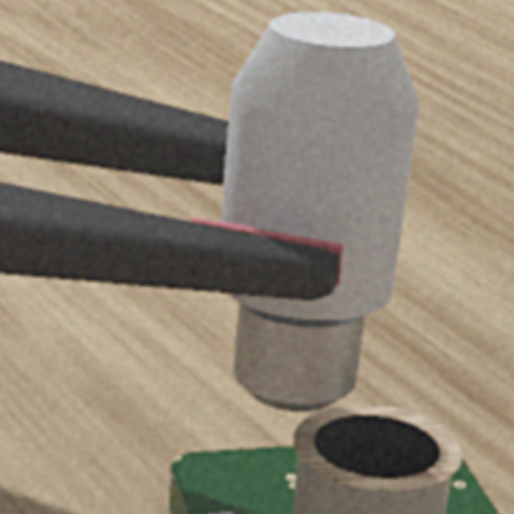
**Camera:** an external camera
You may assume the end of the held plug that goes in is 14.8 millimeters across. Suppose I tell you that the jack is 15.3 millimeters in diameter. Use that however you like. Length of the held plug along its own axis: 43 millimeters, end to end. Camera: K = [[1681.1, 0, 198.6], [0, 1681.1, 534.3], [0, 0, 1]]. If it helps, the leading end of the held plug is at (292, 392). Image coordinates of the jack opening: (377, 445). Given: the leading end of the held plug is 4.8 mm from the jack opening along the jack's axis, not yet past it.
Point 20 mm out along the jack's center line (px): (397, 293)
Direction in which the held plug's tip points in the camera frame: [-0.07, 0.85, 0.52]
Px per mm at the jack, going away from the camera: 4.2
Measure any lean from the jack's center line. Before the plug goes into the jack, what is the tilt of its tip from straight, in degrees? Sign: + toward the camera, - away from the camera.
+2°
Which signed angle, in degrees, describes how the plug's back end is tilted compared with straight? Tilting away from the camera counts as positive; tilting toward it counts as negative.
+2°
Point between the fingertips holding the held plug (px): (363, 229)
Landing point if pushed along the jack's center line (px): (289, 426)
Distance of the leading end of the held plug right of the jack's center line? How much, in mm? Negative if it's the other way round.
-10.7
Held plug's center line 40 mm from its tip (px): (329, 58)
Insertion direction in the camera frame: [-0.06, 0.83, 0.55]
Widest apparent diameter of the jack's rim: 128 px
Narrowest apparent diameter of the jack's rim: 63 px
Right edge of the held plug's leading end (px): (335, 397)
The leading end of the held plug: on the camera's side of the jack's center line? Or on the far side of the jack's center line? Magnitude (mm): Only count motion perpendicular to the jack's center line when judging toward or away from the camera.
Far side, 2.3 mm
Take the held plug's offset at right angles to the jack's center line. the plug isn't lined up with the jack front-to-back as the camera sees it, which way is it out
back, away from the camera
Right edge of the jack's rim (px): (440, 453)
